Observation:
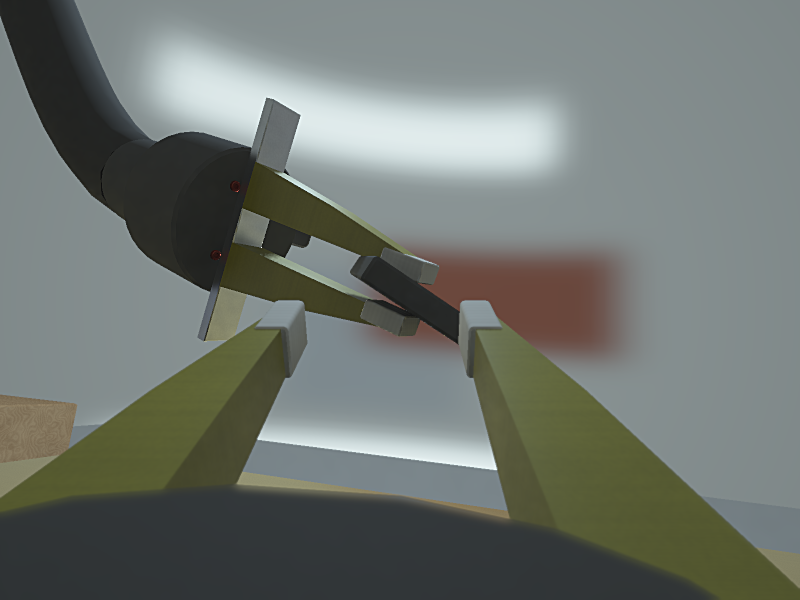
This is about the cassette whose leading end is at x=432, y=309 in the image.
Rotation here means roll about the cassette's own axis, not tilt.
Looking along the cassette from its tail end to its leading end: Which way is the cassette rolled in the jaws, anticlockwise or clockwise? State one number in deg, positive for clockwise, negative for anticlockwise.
-15
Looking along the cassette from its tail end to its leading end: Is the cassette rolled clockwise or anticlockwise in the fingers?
anticlockwise
